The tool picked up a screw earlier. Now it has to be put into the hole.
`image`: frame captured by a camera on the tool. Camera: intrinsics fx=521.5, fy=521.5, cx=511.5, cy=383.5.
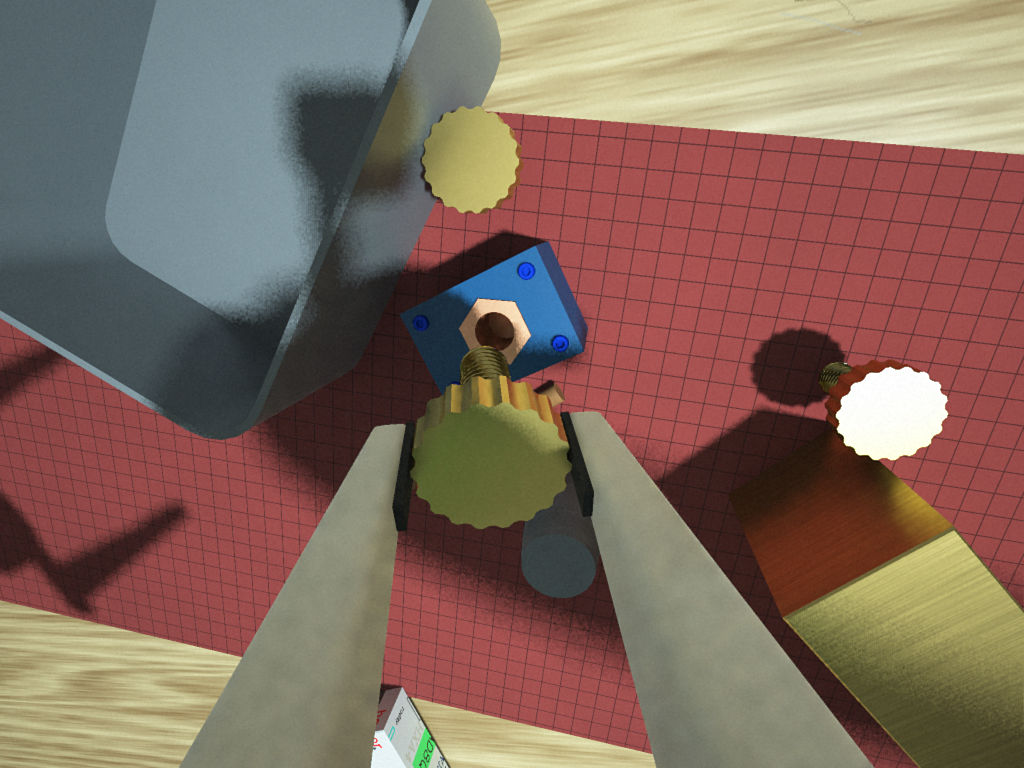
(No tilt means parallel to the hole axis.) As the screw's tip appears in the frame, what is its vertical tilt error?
Tip tilted up
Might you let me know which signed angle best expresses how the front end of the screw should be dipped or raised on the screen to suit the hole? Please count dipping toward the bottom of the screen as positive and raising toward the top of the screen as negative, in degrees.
+13°
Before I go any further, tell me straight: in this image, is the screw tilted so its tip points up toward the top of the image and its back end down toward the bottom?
Yes
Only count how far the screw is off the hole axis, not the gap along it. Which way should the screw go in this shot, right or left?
It should go left.
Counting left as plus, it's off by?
-5 mm
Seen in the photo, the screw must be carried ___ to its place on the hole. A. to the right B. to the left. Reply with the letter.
B
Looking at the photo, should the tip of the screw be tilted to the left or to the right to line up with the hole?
To the right.
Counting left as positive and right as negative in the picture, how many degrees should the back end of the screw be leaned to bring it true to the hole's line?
14°
